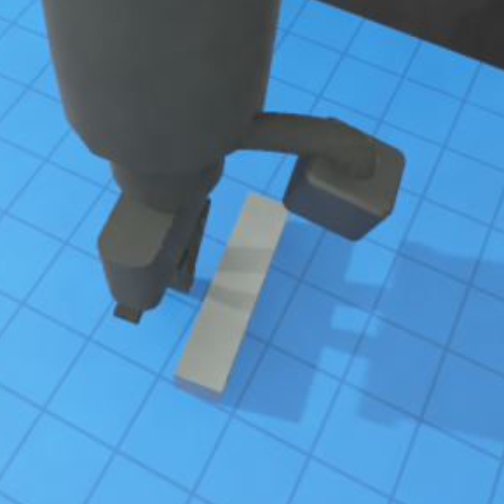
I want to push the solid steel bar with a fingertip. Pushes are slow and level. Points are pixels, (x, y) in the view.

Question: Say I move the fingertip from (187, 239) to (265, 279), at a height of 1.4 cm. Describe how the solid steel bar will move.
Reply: It slides, and turns clockwise by about 35° (seen from above).
